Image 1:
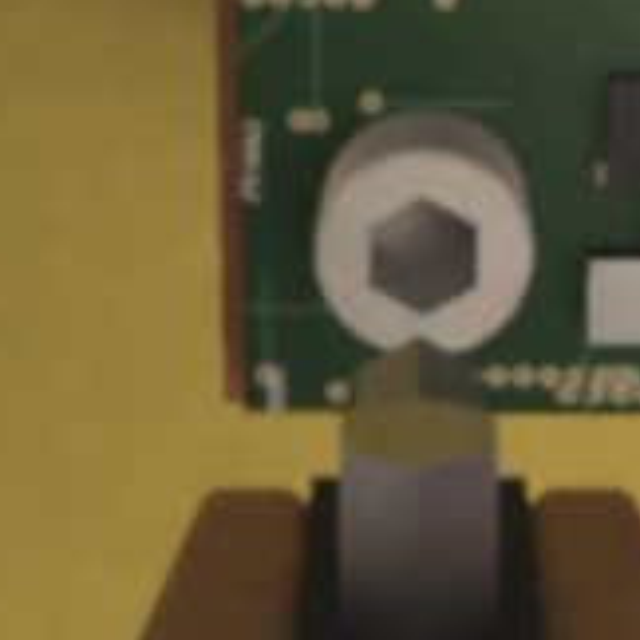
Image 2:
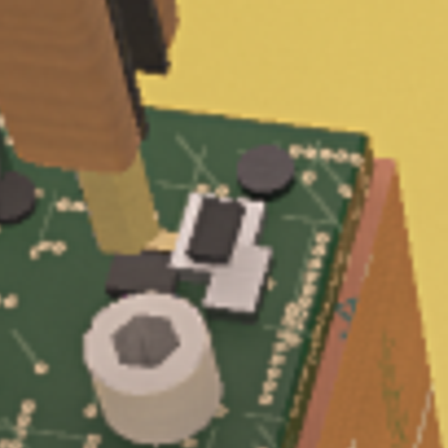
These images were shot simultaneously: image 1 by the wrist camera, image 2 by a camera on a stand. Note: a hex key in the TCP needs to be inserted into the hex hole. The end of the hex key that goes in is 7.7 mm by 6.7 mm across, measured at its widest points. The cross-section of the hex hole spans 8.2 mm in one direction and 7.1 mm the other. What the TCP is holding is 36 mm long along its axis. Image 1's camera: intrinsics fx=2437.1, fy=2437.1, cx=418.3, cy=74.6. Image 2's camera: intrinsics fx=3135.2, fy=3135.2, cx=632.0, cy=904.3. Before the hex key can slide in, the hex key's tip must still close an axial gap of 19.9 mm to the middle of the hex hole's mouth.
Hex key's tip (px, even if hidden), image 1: [418, 396]
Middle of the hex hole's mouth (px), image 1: [423, 256]
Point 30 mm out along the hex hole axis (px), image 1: [416, 439]
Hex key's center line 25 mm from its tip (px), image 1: [418, 596]
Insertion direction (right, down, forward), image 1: [0.01, -0.25, 0.97]
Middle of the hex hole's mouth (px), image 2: [145, 341]
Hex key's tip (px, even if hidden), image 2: [126, 231]
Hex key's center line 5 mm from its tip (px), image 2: [118, 201]
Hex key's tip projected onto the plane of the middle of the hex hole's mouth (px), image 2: [159, 343]
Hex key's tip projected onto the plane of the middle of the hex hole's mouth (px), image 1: [423, 280]

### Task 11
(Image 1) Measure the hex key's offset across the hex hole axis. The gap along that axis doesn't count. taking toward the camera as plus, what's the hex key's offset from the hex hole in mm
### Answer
-2 mm

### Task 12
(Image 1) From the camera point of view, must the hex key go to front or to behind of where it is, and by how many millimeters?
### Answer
To front, 2 mm

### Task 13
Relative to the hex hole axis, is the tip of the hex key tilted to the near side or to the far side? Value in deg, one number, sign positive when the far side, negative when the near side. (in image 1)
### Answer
+0.1
